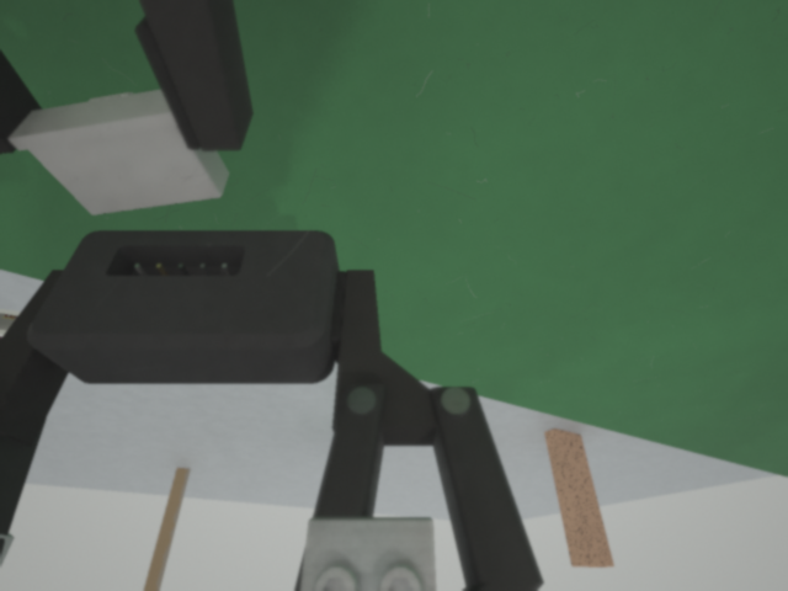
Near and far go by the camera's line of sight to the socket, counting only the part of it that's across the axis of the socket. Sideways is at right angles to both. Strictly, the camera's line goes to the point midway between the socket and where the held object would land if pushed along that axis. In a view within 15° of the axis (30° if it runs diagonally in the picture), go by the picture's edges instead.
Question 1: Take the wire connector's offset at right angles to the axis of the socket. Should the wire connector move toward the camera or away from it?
toward

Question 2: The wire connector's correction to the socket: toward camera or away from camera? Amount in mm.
Toward camera, 3.7 mm.

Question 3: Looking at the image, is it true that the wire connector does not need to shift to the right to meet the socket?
Yes

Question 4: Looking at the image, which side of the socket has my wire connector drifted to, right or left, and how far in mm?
Right, 3.5 mm

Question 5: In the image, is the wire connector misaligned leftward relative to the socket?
No

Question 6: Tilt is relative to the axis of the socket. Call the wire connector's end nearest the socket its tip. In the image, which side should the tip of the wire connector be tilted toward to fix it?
Left
